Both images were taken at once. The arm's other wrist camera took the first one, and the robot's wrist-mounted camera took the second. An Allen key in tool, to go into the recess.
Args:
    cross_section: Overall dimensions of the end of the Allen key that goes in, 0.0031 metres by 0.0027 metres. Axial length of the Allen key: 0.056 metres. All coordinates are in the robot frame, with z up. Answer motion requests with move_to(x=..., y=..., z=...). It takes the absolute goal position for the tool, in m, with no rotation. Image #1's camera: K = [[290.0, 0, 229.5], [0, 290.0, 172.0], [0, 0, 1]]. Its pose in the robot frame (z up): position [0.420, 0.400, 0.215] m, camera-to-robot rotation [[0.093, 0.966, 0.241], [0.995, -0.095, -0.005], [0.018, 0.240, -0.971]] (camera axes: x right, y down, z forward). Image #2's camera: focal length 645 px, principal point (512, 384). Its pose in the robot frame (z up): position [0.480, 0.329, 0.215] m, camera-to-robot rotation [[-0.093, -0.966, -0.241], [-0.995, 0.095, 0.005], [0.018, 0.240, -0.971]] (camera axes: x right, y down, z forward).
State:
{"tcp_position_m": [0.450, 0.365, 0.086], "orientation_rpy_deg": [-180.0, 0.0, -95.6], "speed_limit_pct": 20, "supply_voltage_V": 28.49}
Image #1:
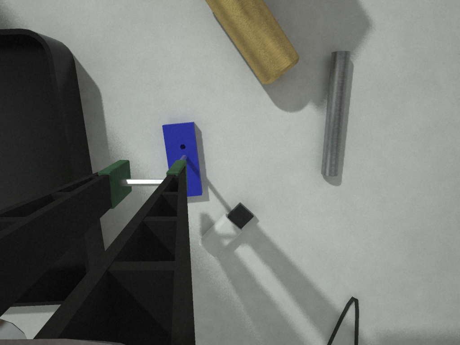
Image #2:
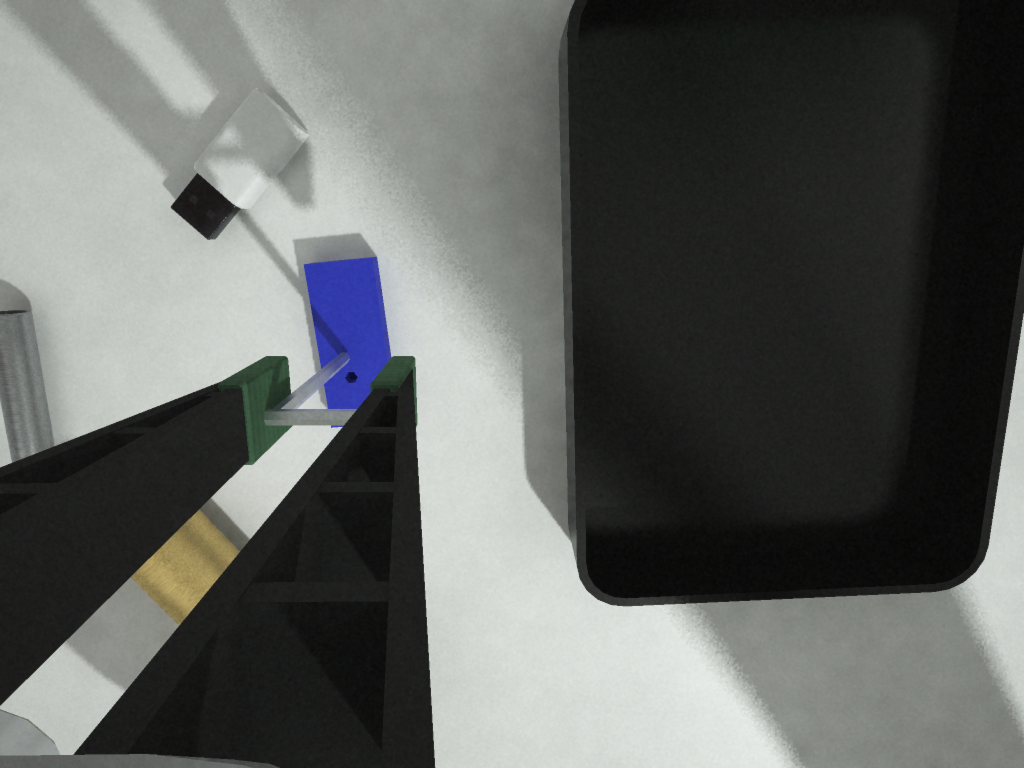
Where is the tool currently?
[0.450, 0.365, 0.086]
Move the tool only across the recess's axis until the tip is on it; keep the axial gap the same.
move_to(x=0.444, y=0.365, z=0.086)
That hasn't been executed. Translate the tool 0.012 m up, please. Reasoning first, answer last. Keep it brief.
Now at [0.450, 0.365, 0.086]
Move by [0.000, 0.000, 0.012]
x: 0.450 + 0.000 = 0.450
y: 0.365 + 0.000 = 0.365
z: 0.086 + 0.012 = 0.098
Final answer: move_to(x=0.450, y=0.365, z=0.098)
